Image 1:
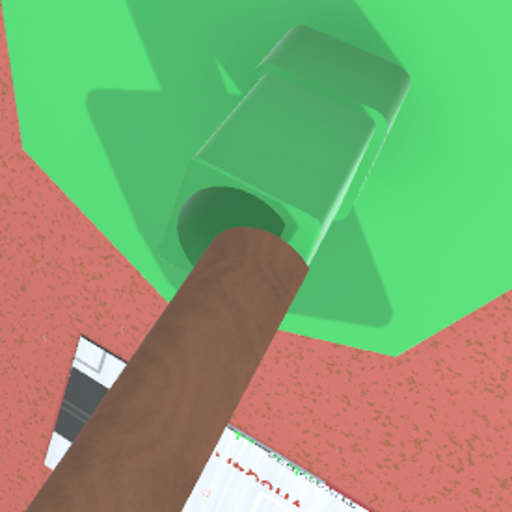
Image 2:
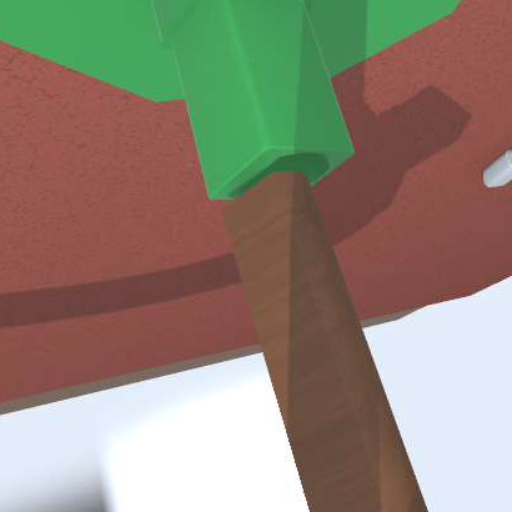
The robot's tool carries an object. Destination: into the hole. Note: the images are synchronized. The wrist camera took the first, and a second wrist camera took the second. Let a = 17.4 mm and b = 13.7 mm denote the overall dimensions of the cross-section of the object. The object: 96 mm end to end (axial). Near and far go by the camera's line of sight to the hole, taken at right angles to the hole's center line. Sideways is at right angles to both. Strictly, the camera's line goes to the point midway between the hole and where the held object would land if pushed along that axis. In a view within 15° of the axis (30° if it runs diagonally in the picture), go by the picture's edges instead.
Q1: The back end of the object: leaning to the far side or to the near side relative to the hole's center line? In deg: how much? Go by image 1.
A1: 3.5° to the far side
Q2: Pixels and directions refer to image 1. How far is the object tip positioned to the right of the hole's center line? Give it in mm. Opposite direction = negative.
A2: 5.9
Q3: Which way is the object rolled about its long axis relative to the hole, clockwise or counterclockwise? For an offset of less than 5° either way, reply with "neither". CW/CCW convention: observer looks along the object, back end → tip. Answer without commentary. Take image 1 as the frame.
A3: Clockwise
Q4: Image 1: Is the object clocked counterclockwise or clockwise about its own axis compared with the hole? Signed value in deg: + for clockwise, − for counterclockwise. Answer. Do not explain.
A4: 11.5
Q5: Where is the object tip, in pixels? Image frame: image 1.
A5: (259, 275)
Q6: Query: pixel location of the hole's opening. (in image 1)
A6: (234, 241)
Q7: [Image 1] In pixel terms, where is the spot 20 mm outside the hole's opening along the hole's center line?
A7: (187, 311)
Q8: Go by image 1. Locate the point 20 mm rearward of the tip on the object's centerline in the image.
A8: (210, 357)
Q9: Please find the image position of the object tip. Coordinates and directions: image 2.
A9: (264, 193)
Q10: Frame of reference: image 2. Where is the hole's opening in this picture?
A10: (283, 176)
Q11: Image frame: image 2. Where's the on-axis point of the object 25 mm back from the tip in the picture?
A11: (305, 317)
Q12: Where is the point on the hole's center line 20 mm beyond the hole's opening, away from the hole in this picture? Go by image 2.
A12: (310, 270)
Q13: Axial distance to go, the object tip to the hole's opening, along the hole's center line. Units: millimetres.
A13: 4.1 mm
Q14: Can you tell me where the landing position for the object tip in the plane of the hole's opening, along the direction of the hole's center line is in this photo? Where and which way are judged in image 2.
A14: (259, 174)
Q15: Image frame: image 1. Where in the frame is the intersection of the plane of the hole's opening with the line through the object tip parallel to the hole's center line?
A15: (267, 261)
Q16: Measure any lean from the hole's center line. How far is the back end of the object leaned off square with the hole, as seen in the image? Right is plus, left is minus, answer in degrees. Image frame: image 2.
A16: 2.5°
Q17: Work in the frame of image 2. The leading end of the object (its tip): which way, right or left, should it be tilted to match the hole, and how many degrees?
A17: Right, 2.5°
